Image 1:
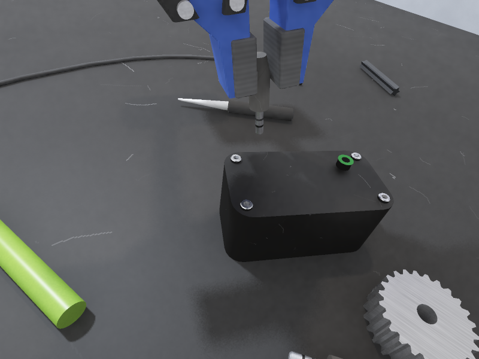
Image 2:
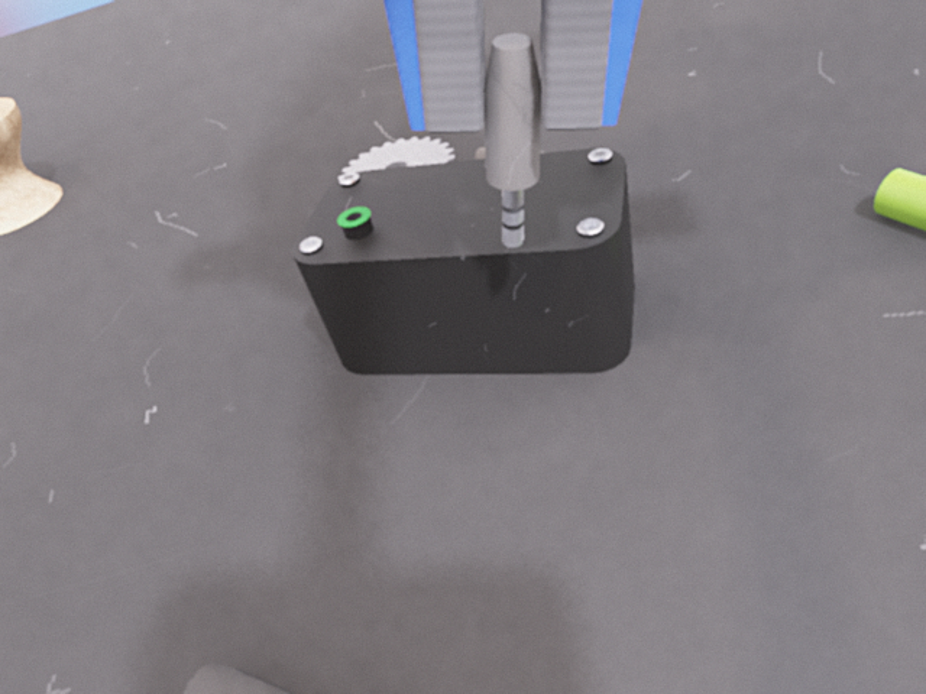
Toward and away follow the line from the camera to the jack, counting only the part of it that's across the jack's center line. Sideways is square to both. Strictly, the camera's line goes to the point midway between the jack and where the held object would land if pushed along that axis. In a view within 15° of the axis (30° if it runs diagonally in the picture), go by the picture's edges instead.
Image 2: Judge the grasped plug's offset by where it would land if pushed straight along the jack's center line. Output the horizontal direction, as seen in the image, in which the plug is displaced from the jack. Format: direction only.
right
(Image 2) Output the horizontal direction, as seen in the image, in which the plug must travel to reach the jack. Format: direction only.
left
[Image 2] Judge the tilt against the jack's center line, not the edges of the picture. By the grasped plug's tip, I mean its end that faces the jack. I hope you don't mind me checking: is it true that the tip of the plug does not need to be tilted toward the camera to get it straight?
No
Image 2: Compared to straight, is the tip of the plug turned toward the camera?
No
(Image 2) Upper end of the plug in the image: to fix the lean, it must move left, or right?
left
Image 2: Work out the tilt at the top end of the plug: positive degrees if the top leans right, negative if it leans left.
+9°
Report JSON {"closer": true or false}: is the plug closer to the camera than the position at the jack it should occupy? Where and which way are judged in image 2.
{"closer": true}
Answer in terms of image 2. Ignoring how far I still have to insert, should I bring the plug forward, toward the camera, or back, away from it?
I should bring it back.
